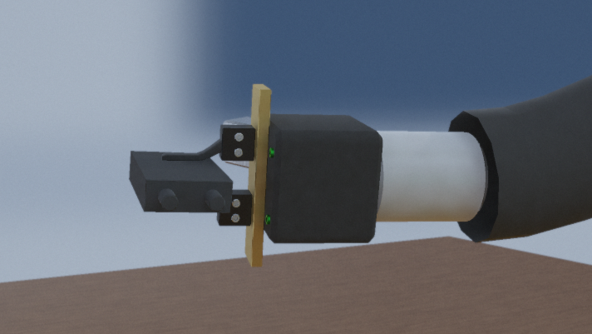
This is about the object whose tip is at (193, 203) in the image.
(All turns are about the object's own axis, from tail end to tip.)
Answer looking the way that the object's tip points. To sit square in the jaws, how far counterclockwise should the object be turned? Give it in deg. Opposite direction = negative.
-3
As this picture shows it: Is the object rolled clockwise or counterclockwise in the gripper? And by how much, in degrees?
clockwise, 3 degrees
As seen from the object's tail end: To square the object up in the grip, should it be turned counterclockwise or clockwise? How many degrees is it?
clockwise, 3 degrees
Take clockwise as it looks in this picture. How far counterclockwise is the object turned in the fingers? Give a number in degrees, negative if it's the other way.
-3
